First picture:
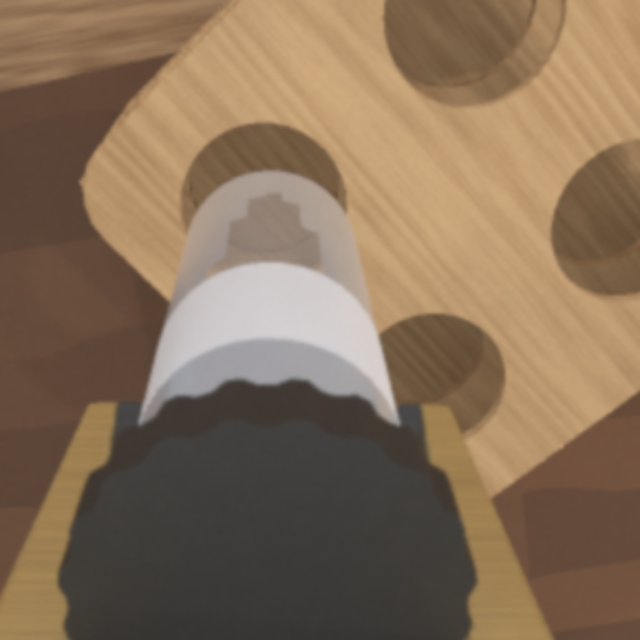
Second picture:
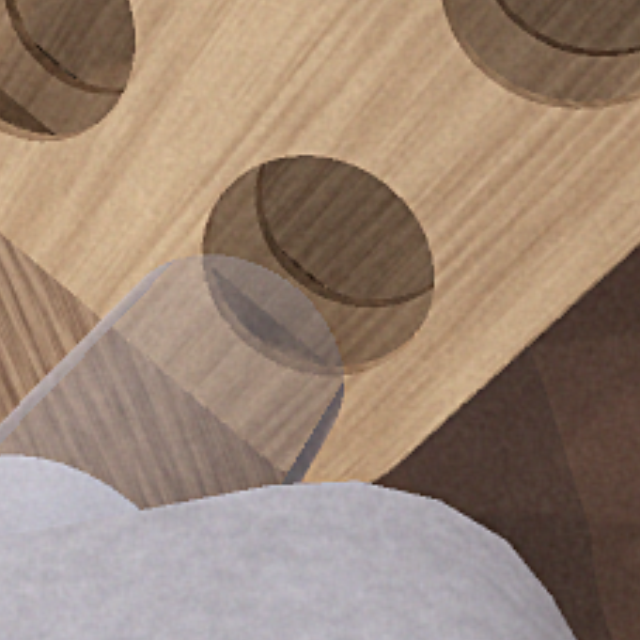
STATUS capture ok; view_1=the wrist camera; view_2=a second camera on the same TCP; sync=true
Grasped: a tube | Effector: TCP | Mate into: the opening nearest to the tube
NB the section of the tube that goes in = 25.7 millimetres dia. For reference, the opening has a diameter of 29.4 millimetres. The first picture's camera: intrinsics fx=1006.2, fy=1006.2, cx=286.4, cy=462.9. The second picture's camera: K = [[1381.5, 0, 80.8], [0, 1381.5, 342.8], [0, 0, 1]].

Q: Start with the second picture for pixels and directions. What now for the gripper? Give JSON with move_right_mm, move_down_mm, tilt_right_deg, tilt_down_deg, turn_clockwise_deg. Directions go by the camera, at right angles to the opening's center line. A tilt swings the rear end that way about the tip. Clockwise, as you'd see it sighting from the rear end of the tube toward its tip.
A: {"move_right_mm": 1.0, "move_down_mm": 1.1, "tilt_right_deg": 0, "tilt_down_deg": 0, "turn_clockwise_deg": 0}
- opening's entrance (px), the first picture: (263, 209)
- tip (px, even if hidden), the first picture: (270, 255)
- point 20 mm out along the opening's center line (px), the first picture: (262, 243)
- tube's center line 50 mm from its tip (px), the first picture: (269, 401)
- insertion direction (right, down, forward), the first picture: [-0.01, -0.49, 0.87]
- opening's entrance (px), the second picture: (314, 269)
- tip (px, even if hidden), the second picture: (228, 362)
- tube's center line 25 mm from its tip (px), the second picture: (135, 483)
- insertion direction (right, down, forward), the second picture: [0.42, -0.43, 0.79]
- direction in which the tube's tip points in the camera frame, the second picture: [0.42, -0.43, 0.79]
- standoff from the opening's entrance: 28 mm
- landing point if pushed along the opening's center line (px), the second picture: (306, 259)
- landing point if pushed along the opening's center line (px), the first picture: (271, 205)
